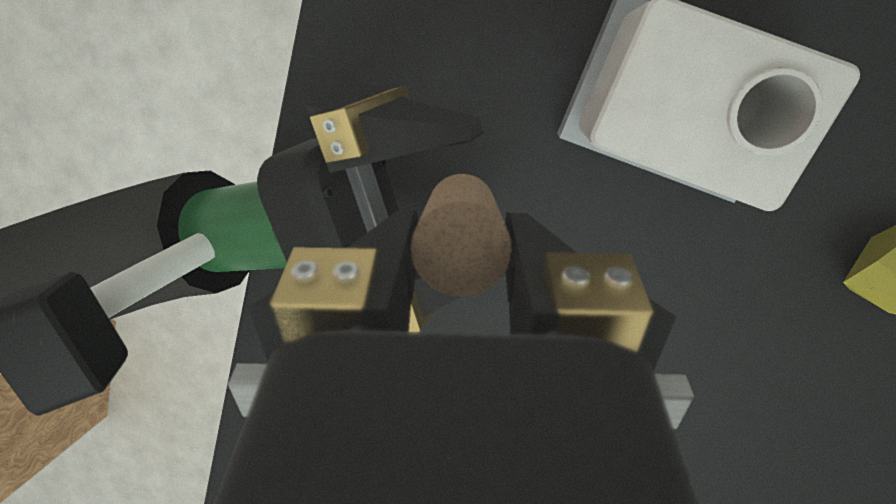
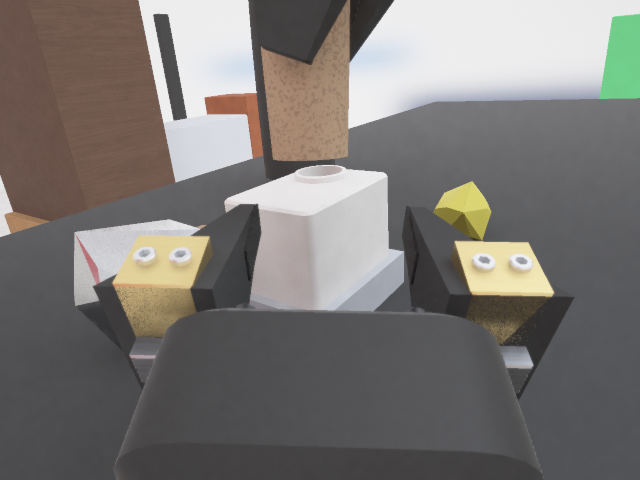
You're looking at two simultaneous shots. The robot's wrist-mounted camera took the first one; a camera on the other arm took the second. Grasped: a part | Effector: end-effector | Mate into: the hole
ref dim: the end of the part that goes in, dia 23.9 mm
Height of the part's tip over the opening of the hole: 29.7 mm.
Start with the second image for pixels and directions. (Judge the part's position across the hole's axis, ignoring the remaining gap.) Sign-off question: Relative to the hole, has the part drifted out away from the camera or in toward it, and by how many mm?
In toward the camera, 108 mm
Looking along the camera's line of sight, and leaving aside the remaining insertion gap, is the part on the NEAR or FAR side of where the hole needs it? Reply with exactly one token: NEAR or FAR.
NEAR
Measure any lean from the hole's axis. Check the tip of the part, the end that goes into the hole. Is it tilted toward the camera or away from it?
Toward the camera
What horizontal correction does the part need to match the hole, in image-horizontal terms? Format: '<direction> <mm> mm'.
right 3 mm
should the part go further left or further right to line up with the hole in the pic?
further right
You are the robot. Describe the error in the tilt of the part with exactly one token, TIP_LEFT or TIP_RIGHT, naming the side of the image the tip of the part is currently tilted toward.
TIP_LEFT
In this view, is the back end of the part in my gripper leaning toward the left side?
No
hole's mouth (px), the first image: (775, 112)
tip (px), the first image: (461, 206)
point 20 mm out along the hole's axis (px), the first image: (805, 117)
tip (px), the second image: (310, 157)
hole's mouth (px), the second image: (320, 170)
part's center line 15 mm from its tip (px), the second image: (308, 103)
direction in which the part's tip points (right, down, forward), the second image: [0.04, 0.96, 0.27]
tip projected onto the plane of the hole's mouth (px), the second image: (318, 249)
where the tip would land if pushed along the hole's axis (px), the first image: (471, 188)
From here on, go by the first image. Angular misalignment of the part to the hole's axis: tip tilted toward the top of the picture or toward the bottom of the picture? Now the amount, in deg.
0°
